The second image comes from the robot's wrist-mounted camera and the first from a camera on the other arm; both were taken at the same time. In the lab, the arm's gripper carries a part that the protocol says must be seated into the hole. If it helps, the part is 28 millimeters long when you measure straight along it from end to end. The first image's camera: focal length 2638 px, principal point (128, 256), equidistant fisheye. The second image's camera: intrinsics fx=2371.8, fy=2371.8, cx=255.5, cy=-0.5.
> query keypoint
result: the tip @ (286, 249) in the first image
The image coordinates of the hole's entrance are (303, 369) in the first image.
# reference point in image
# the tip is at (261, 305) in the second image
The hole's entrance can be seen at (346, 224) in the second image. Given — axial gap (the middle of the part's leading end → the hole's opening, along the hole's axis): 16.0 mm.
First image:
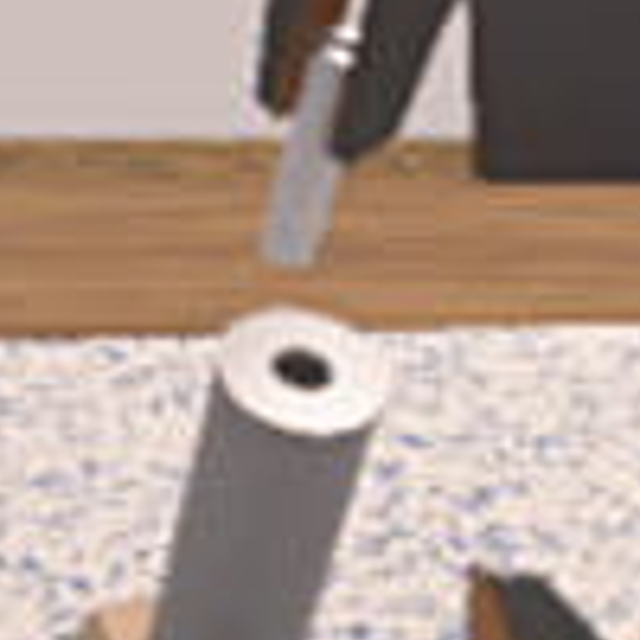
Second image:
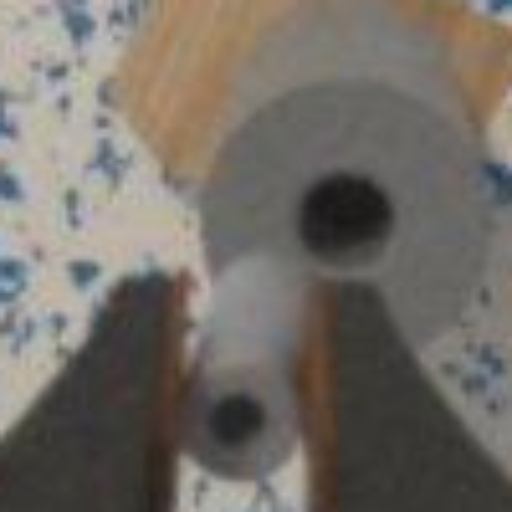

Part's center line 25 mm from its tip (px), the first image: (336, 70)
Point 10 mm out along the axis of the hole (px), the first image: (320, 306)
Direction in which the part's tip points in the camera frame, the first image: [-0.18, 0.78, 0.60]
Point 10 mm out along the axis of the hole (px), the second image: (346, 257)
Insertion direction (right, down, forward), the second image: [0.04, -0.12, 0.99]
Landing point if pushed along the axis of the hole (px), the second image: (269, 248)
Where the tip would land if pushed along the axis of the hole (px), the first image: (259, 351)
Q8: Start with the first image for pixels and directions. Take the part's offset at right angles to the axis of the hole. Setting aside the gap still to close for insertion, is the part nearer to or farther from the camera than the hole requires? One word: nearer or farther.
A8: farther
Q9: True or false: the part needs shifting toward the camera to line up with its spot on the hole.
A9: True
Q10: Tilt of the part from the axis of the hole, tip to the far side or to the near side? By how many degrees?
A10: Near side, 2°
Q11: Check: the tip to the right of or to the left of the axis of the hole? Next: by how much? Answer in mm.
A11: Left, 6 mm
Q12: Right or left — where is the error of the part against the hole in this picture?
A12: Left
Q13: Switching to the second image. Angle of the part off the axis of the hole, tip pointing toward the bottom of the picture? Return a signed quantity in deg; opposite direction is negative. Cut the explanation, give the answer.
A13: 2
